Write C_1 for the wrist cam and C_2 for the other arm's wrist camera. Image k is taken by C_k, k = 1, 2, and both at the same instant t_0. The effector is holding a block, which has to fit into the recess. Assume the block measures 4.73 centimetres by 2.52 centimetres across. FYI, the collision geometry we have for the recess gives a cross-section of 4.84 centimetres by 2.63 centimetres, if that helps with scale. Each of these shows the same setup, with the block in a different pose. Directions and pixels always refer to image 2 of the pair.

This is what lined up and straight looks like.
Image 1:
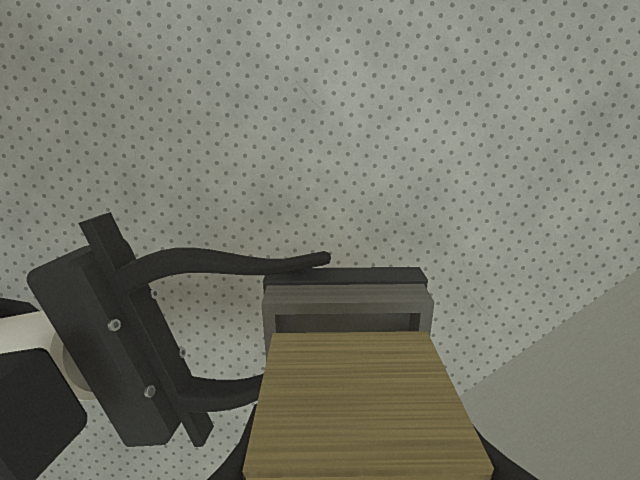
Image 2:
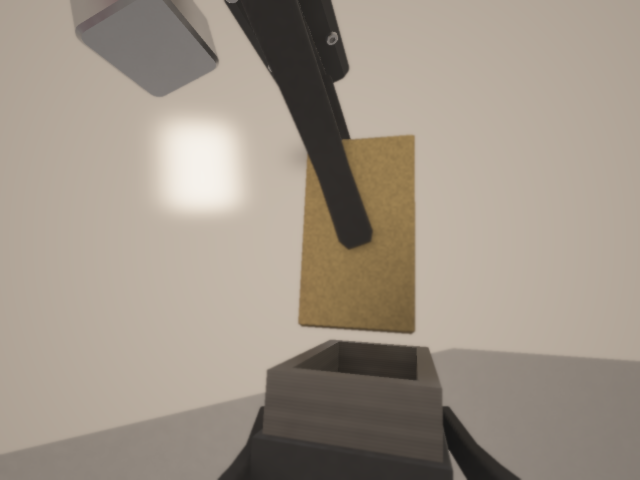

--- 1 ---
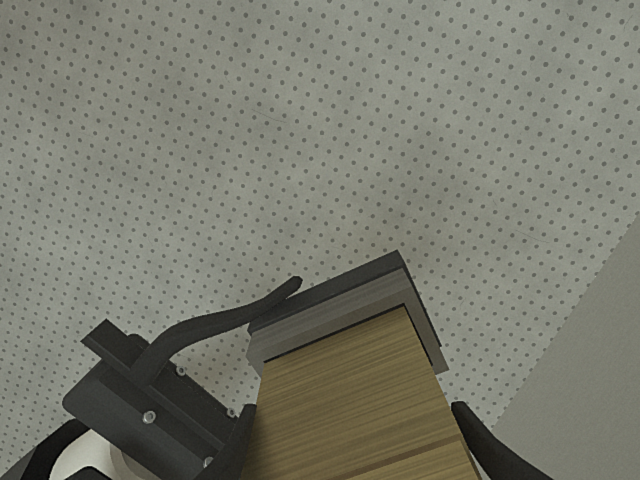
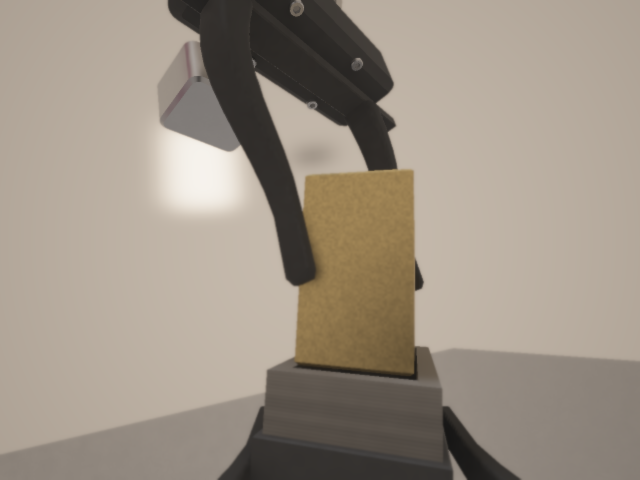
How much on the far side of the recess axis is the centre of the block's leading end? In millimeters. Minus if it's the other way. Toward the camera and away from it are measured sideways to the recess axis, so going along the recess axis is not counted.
-0.1
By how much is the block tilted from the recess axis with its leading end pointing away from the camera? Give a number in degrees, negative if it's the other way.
0
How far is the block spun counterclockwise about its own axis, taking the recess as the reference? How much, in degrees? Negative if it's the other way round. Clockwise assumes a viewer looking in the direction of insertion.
0
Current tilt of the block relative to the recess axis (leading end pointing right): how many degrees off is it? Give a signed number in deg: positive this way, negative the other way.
0

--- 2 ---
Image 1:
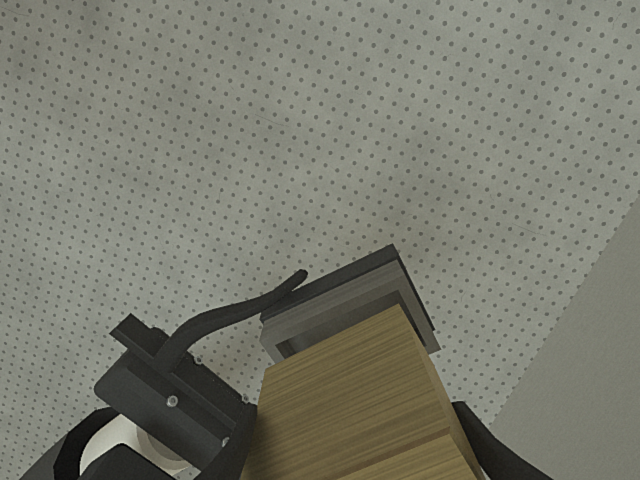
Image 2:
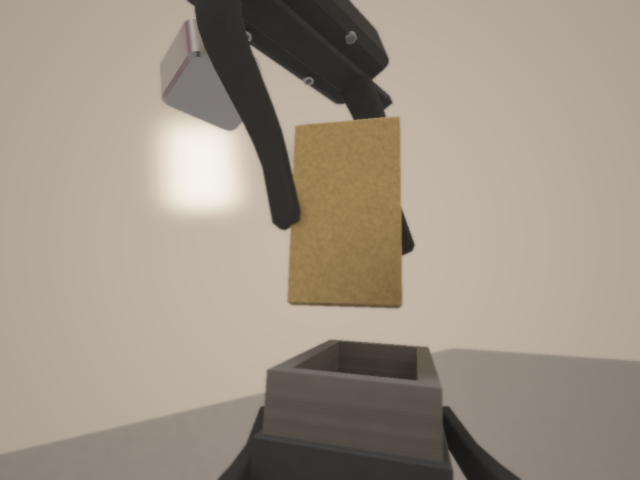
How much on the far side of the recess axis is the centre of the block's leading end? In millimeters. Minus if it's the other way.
0.3
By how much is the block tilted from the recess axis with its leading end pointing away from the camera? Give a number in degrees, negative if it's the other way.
0
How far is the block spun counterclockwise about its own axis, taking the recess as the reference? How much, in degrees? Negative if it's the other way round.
2
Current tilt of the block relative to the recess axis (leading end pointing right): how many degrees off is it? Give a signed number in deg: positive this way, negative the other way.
1
